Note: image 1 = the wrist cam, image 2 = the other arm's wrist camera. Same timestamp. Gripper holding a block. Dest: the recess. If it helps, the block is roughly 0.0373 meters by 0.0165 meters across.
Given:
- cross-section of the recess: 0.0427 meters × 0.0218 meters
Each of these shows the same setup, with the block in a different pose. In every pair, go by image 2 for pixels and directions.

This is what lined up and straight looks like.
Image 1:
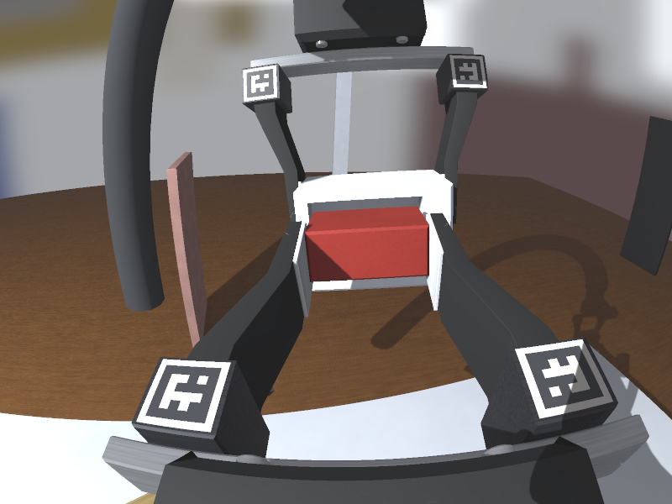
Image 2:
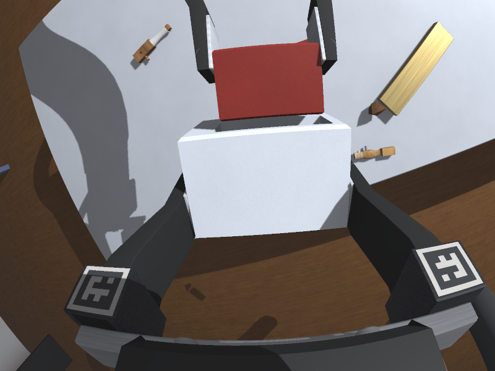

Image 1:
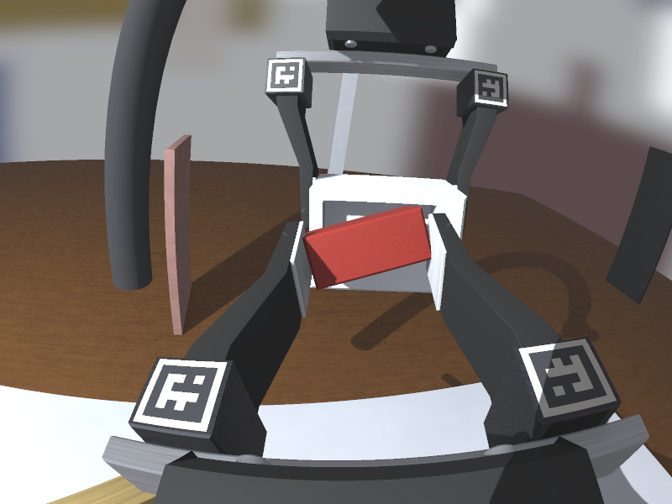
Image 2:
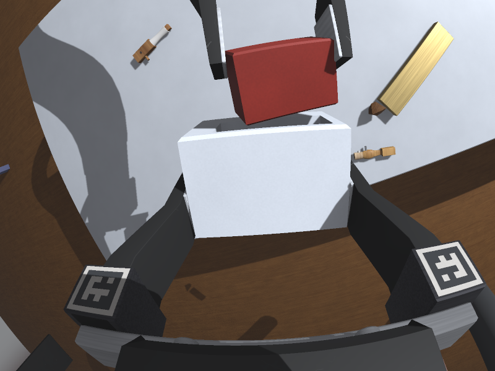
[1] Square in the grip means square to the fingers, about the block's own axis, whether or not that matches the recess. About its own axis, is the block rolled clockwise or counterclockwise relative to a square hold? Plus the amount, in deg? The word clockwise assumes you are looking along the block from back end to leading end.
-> counterclockwise, 11°

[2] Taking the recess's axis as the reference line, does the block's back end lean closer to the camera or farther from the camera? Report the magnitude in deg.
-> closer, 13°

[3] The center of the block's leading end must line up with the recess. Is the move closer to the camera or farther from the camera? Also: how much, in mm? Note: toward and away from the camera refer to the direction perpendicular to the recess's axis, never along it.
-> closer, 3 mm

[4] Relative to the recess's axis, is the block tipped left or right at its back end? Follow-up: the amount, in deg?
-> left, 3°

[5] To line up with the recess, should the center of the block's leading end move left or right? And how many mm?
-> left, 6 mm

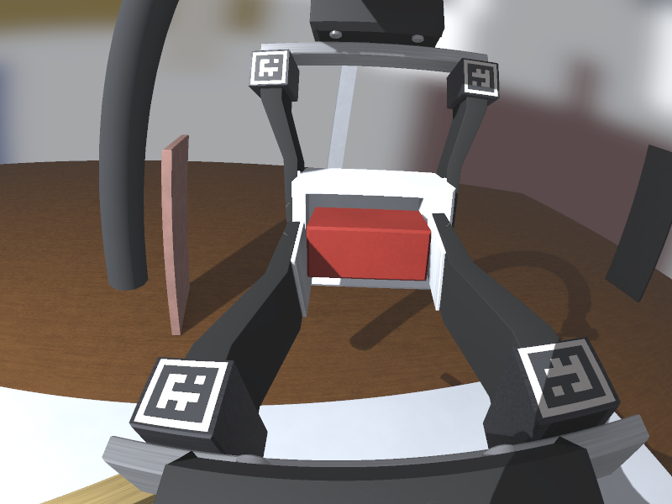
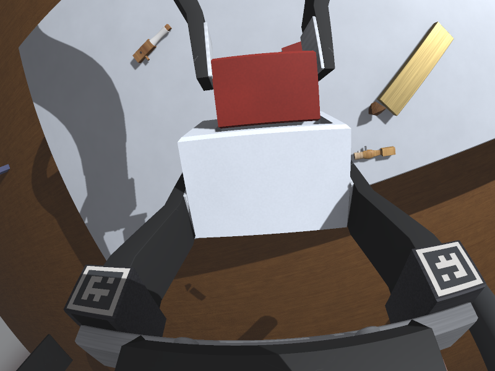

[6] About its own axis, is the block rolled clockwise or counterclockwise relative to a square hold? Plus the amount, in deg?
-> clockwise, 6°

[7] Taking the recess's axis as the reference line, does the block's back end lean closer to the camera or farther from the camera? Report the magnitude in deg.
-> 0°

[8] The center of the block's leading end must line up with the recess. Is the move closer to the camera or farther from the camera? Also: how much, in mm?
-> closer, 2 mm

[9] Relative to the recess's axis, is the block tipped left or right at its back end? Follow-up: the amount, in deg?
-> 0°

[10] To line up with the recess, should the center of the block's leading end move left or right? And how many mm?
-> right, 1 mm
